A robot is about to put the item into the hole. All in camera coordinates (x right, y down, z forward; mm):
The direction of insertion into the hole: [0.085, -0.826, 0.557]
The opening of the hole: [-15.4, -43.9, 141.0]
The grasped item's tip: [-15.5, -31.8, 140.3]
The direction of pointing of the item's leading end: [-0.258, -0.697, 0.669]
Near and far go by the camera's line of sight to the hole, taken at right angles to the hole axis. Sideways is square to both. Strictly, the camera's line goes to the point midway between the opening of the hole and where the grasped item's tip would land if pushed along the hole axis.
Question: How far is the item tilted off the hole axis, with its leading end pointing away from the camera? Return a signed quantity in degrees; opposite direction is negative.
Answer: 15

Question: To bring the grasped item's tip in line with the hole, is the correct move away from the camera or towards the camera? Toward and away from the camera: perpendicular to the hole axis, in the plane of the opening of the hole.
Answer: towards

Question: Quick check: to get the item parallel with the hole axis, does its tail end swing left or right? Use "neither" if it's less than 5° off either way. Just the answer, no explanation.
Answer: left

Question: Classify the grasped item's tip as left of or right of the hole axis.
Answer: right
